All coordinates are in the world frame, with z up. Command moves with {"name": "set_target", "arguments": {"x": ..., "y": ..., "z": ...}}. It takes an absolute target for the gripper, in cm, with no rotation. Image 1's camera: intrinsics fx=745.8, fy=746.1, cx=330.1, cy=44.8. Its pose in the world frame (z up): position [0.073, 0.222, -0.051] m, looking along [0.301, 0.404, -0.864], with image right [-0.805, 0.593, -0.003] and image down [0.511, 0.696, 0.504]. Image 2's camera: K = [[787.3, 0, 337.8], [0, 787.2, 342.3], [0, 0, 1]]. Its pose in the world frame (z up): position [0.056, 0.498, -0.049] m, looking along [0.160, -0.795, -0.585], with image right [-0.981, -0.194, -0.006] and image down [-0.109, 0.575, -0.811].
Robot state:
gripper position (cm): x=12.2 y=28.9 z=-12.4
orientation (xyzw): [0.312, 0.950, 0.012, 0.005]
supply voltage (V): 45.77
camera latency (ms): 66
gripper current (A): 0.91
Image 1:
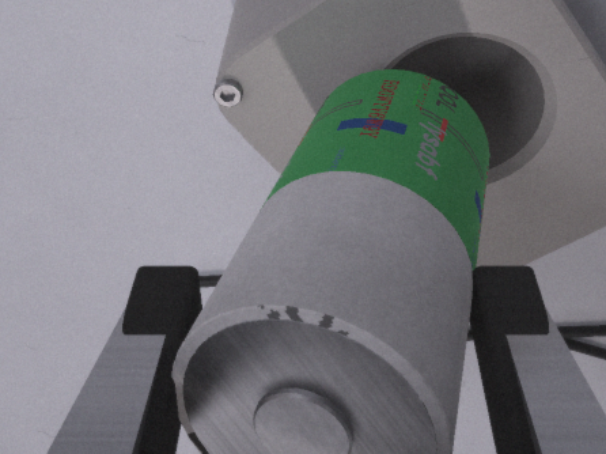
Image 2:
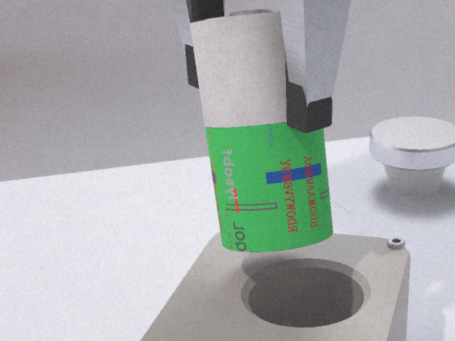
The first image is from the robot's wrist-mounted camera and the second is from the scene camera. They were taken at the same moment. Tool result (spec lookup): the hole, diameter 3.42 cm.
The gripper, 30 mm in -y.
{"name": "set_target", "arguments": {"x": 12.2, "y": 25.9, "z": -12.4}}
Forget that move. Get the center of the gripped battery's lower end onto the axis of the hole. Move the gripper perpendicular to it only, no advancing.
{"name": "set_target", "arguments": {"x": 11.2, "y": 29.7, "z": -12.4}}
